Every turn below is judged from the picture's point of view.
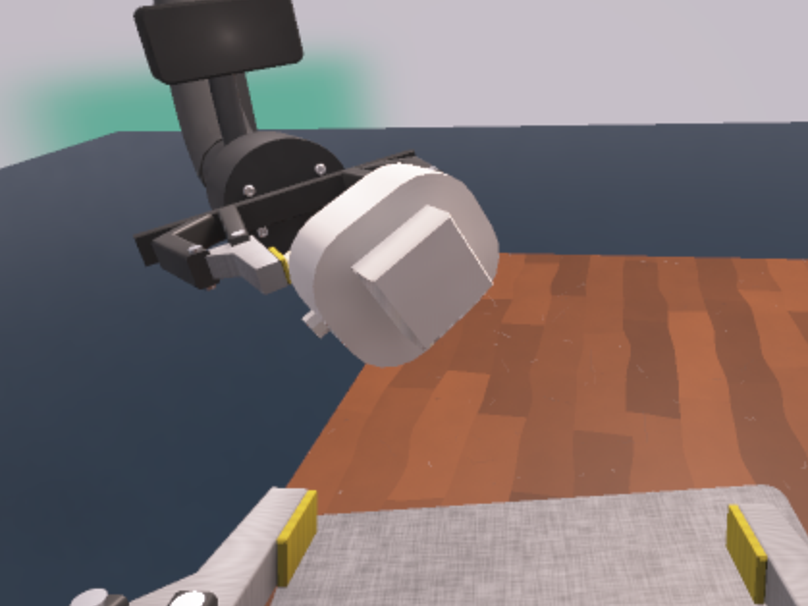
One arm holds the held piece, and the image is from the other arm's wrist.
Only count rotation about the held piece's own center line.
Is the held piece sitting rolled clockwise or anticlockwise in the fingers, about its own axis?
anticlockwise

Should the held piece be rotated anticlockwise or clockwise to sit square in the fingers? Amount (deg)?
20 degrees clockwise
